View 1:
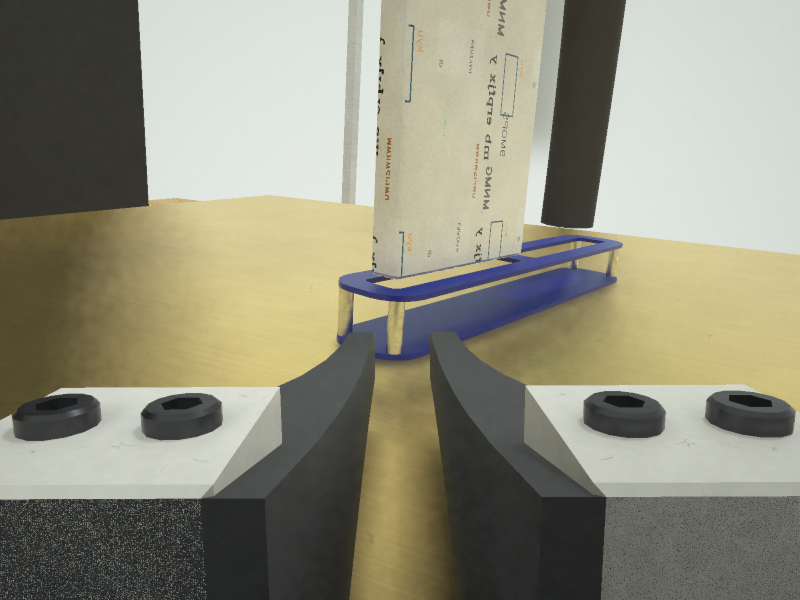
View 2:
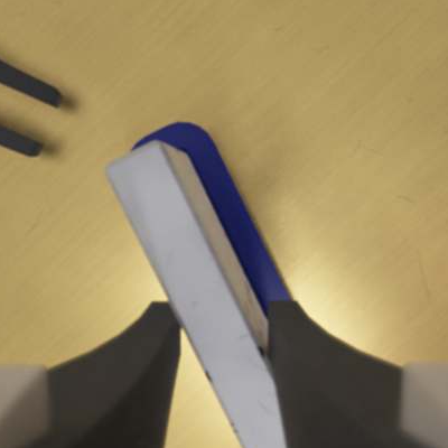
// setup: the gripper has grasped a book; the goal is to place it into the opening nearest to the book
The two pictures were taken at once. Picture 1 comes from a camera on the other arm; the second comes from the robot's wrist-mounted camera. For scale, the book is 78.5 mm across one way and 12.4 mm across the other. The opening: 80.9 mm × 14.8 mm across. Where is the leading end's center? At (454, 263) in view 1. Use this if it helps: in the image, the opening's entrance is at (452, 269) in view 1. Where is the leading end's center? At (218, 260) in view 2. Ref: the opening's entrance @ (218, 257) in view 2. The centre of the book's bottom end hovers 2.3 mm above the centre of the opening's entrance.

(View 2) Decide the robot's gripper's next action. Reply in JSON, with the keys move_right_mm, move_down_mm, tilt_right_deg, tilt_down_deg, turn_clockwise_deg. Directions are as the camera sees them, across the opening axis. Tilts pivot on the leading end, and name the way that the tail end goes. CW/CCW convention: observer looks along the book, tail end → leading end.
{"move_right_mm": 0.0, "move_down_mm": -0.8, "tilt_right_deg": -1, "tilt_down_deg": 1, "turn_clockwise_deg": -1}
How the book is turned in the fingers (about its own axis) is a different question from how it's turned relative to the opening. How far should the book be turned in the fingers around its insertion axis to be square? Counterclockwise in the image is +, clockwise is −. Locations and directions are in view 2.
-25°
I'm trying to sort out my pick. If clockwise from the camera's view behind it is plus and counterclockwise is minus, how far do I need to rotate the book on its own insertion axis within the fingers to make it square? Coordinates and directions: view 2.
25°
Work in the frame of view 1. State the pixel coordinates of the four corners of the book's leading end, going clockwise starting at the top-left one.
(372, 274), (498, 250), (519, 254), (396, 280)
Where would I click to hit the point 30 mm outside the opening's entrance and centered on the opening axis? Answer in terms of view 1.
(459, 187)
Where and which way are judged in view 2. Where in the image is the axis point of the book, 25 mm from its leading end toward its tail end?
(218, 271)
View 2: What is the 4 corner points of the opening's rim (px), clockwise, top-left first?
(148, 163), (186, 144), (285, 347), (249, 364)
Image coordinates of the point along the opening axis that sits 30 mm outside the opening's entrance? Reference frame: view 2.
(217, 270)
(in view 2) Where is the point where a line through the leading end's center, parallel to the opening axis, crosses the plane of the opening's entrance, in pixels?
(218, 259)
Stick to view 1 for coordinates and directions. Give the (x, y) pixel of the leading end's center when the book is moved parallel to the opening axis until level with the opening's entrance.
(454, 269)
